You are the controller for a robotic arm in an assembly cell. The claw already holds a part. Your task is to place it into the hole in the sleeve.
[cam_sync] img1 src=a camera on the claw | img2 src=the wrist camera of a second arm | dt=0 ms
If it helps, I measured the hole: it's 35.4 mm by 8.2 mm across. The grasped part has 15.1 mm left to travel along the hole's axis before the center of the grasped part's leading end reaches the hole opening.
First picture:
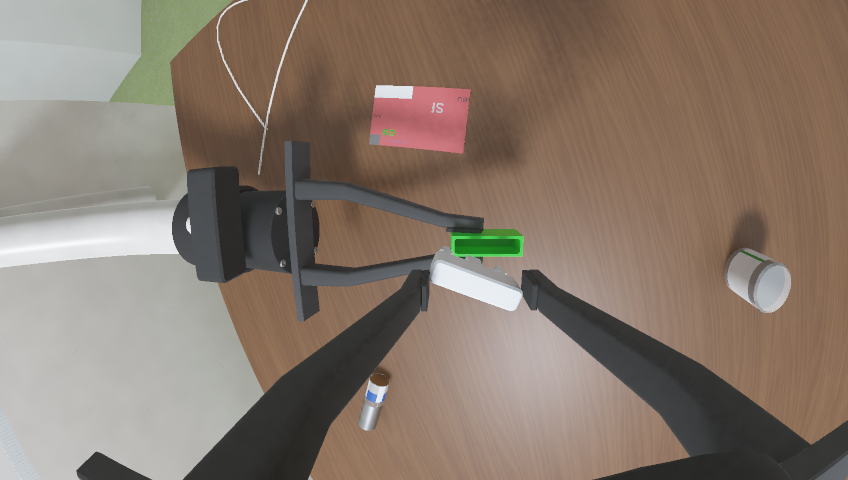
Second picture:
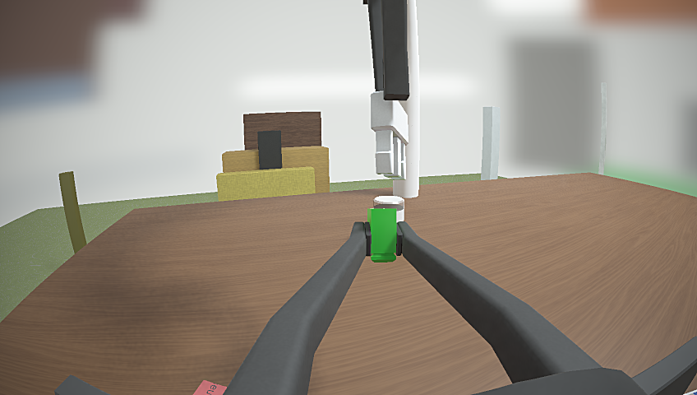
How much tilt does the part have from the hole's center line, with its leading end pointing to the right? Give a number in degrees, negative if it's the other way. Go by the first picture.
0
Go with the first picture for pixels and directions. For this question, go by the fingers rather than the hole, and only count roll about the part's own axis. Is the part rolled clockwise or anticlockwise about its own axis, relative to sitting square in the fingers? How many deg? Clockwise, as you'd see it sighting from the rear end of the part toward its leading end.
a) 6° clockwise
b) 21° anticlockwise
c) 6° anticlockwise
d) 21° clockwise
d
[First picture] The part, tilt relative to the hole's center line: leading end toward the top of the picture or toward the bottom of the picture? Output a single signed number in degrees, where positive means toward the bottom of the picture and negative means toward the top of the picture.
0
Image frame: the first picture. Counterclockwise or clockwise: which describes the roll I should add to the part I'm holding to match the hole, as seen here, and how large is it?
Counterclockwise, 21°.
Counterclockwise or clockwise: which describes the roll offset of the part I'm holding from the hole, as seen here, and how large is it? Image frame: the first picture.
Clockwise, 21°.
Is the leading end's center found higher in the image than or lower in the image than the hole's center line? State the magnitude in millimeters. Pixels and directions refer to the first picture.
lower, 5 mm
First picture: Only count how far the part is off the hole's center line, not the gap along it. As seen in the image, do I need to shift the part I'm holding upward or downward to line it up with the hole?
upward
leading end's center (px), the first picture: [470, 263]
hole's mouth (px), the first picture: [487, 246]
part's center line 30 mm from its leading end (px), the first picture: [475, 282]
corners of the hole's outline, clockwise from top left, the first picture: [454, 238], [520, 239], [519, 253], [454, 253]
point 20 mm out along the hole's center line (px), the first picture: [492, 255]
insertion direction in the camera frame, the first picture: [0.04, -0.19, 0.98]
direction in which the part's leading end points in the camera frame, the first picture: [0.04, -0.19, 0.98]
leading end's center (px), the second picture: [392, 176]
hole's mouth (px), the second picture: [380, 208]
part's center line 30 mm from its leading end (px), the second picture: [391, 116]
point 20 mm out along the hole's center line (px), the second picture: [379, 169]
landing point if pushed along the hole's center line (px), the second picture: [392, 208]
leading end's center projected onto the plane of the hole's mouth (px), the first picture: [468, 255]
